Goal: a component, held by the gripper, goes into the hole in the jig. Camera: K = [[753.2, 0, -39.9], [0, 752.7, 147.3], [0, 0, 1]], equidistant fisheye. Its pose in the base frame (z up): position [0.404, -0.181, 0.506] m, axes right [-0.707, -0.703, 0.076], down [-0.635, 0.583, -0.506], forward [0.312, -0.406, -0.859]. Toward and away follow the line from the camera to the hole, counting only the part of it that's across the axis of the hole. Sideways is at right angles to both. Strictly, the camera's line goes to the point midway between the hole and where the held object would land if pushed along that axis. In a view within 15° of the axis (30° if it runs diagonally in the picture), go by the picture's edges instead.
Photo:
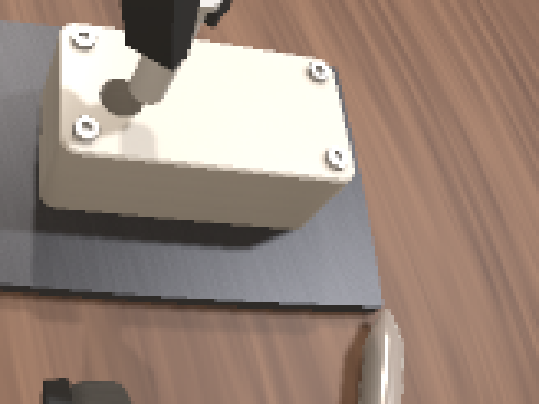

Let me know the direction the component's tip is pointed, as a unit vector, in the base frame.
[0.00, 0.00, -1.00]
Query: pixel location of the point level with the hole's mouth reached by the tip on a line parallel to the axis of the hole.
[136, 110]
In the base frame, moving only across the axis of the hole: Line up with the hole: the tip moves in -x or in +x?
+x
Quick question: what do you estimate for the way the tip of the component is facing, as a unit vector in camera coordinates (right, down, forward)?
[-0.08, 0.51, 0.86]
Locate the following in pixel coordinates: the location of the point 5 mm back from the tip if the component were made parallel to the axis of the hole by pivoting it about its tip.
[153, 74]
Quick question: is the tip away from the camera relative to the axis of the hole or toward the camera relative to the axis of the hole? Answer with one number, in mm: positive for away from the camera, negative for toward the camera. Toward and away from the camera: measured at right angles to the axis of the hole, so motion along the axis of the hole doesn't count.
-1
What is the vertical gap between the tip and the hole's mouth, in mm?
8 mm
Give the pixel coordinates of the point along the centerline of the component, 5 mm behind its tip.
[153, 74]
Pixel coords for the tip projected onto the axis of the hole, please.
[131, 75]
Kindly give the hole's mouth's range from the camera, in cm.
16.6 cm
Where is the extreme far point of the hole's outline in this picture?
[129, 81]
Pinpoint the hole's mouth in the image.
[121, 97]
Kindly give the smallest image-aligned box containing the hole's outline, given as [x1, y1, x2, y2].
[99, 78, 144, 117]
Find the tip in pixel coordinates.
[147, 88]
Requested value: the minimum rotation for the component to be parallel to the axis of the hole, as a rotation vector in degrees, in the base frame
[0, 0, 0]
